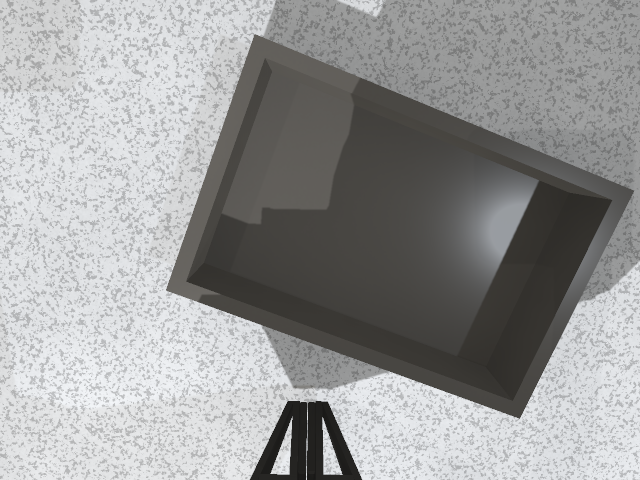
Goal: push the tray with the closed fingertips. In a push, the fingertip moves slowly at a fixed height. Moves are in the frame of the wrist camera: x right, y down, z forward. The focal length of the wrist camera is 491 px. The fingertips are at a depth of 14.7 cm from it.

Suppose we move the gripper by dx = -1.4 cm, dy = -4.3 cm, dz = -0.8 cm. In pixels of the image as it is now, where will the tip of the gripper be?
(256, 262)

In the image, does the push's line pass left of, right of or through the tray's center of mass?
Left of it

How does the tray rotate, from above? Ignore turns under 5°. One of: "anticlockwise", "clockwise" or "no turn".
clockwise
